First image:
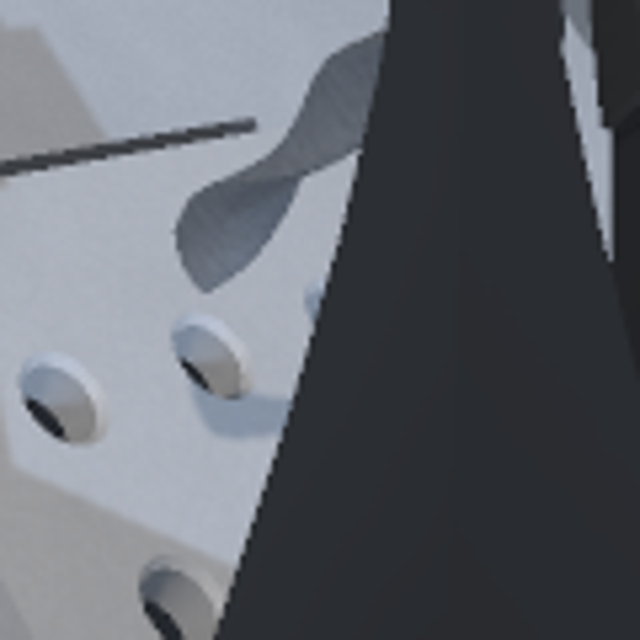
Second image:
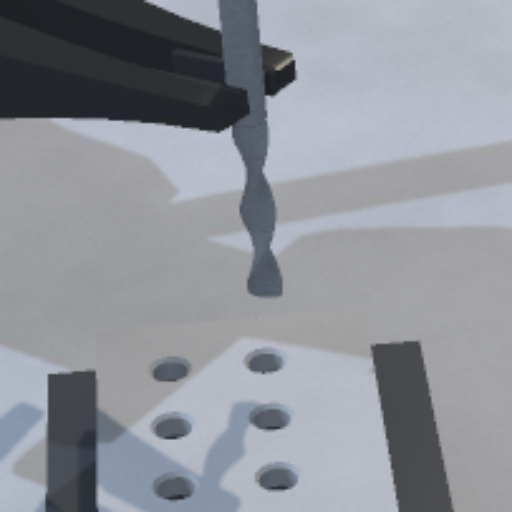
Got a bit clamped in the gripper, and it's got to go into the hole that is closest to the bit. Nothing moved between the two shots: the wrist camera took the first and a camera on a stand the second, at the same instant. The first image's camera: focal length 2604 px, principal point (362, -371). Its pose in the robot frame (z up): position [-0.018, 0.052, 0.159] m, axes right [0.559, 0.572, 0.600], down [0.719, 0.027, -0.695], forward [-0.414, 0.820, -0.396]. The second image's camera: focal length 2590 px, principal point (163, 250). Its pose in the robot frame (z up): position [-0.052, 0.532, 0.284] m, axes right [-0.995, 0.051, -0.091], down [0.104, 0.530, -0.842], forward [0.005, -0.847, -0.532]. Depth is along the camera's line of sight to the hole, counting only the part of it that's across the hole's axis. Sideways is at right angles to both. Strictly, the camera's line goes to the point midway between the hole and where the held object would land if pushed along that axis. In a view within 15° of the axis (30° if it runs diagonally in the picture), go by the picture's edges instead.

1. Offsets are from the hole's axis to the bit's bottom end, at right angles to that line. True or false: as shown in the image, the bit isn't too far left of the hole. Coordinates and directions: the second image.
True
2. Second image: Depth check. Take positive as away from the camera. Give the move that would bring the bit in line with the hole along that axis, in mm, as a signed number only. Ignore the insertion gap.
+1.4
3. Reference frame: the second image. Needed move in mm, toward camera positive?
-1.4 mm
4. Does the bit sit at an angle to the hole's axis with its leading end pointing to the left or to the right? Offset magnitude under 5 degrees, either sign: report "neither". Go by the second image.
neither
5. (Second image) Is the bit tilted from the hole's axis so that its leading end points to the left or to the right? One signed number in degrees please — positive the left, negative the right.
-0.6
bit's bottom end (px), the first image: (193, 257)
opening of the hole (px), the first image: (65, 398)
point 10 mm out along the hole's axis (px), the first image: (150, 309)
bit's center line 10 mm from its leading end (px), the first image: (285, 164)
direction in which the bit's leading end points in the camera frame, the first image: [-0.62, 0.69, 0.39]
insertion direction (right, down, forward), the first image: [-0.60, 0.69, 0.40]
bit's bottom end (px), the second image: (265, 292)
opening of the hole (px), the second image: (265, 360)
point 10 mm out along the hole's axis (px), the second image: (261, 309)
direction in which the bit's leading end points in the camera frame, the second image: [0.10, 0.83, 0.54]
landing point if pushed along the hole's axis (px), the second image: (271, 364)
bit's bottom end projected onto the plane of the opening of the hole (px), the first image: (72, 382)
